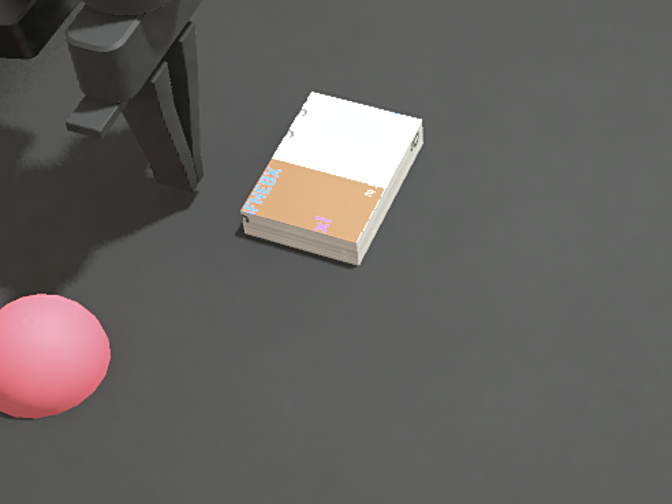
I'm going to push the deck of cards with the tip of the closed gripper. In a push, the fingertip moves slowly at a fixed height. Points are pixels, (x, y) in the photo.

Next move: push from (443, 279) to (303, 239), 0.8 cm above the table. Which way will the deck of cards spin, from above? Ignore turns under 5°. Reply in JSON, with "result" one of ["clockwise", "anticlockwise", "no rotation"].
{"result": "clockwise"}
